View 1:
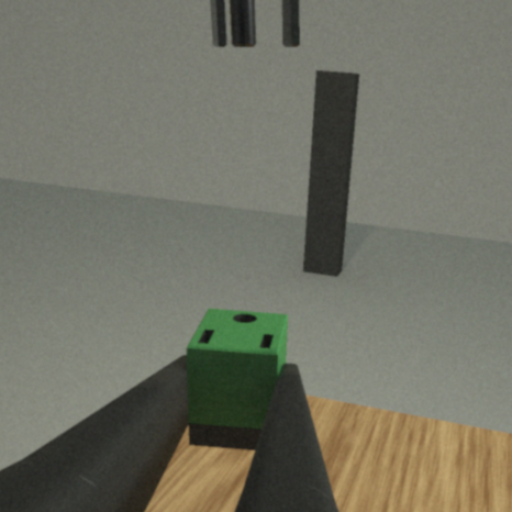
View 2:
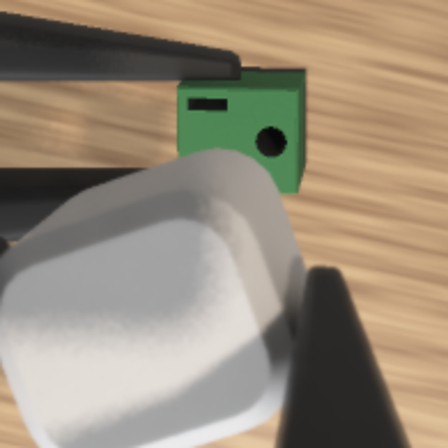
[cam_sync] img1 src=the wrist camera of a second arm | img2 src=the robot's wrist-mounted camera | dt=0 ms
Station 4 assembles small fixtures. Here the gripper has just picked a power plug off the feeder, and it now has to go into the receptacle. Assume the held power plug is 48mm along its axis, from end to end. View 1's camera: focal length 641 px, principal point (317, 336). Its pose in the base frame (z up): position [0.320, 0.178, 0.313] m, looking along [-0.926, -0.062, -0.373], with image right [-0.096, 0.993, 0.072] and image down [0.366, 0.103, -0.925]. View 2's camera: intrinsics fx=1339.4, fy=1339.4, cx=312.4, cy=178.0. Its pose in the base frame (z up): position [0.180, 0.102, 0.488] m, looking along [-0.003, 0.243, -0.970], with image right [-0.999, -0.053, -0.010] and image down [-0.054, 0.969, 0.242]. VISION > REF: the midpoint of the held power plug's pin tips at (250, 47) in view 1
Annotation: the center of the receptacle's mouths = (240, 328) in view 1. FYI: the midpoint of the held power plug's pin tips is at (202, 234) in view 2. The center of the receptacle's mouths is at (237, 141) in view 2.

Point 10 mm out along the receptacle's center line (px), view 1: (241, 285)
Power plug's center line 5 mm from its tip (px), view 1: (249, 16)
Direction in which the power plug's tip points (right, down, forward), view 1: [0.00, 0.91, 0.41]
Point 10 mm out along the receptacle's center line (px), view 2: (230, 153)
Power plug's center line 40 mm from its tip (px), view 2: (149, 318)
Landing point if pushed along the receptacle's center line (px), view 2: (247, 146)
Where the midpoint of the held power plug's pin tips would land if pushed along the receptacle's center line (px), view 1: (246, 326)
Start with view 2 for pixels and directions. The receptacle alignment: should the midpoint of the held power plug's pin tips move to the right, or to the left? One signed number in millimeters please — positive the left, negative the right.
2
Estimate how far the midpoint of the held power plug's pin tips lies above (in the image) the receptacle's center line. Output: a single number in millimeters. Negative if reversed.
-1
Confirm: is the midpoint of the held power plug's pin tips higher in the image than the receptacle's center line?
No
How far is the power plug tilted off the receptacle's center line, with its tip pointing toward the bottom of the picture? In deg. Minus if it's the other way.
3
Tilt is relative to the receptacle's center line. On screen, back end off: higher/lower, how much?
Higher, 3°
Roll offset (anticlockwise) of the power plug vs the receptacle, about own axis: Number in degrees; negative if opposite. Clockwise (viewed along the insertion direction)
20
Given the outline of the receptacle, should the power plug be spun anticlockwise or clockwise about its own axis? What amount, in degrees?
Clockwise, 20°
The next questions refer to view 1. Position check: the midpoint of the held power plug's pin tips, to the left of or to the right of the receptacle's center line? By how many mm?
Right, 1 mm
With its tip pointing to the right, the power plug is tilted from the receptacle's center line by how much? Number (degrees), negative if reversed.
3
